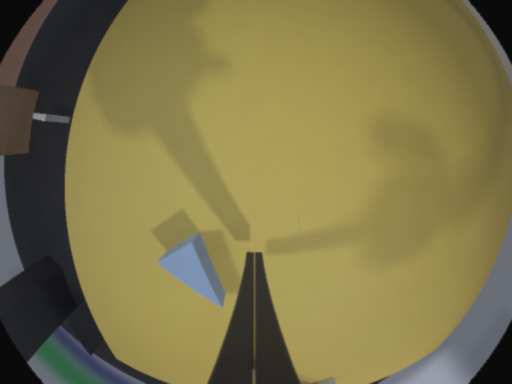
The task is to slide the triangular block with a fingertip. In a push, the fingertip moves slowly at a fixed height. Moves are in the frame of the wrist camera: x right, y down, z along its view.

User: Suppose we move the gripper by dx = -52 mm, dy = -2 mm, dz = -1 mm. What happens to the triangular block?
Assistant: It slides, and turns counterclockwise by about 45° (seen from above).

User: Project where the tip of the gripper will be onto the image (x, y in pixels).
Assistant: (174, 251)

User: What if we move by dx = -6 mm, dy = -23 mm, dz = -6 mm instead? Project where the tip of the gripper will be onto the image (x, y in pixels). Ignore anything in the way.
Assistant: (243, 222)

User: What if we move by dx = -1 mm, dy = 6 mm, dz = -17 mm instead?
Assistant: (251, 280)
